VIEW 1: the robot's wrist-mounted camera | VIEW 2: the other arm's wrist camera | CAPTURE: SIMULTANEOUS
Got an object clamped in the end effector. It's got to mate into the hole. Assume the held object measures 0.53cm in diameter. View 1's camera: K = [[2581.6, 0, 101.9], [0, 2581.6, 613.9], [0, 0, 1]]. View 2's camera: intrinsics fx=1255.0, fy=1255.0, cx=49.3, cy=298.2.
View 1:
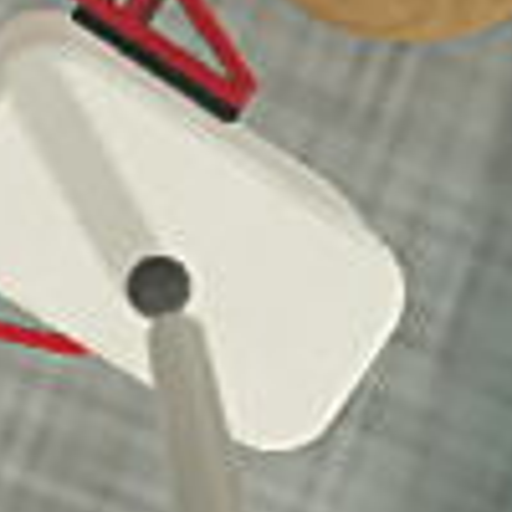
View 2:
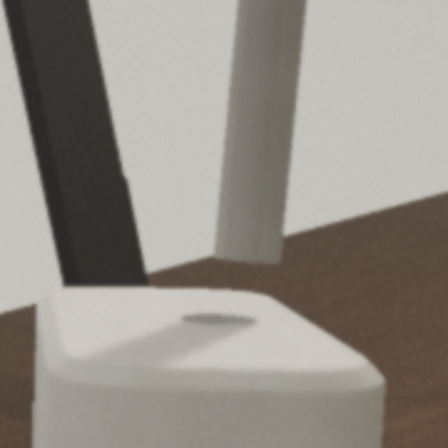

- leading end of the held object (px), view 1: (176, 340)
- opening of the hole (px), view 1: (158, 288)
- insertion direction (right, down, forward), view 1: [-0.05, -0.31, 0.95]
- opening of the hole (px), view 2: (219, 319)
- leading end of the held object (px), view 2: (246, 259)
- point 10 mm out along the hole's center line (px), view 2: (224, 189)
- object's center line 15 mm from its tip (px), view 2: (265, 68)
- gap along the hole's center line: 0.0044 m
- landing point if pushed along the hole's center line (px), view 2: (244, 314)
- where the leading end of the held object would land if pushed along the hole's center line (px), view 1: (172, 330)
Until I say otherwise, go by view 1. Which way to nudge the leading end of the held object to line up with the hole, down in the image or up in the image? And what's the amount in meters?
up, 0.0038 m
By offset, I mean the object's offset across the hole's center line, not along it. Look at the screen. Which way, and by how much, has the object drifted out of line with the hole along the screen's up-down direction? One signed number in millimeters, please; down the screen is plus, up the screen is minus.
+3.8 mm
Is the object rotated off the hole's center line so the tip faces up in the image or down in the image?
up
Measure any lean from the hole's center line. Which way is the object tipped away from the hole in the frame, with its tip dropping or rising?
rising
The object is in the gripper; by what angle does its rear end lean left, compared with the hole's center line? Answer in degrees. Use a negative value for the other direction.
1
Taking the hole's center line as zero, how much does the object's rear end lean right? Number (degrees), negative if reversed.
-1
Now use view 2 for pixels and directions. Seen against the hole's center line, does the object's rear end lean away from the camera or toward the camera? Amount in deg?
away, 1°
